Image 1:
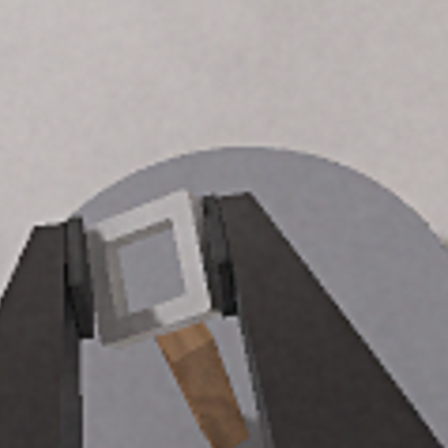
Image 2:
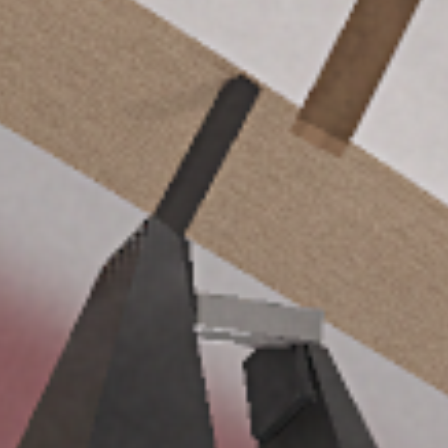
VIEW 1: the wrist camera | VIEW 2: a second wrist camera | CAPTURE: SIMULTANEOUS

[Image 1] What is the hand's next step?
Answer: Tilt the grasped object's back end 23° to the right and 3° further from the camera, pivoting on its leading end. Turn it 22° anticlockwise, as seen from its back end. Then push it straight on.
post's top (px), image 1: x=181, y=331
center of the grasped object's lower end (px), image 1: x=158, y=273
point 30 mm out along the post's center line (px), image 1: x=148, y=256
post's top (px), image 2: x=318, y=138
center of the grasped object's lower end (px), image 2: x=231, y=306
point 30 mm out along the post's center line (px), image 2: x=216, y=335
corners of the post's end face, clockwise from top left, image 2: x=296, y=117, x=348, y=145, x=339, y=159, x=288, y=132
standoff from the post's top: 25.8 mm
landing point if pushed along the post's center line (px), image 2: x=318, y=136
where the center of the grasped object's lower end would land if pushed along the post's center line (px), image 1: x=185, y=336
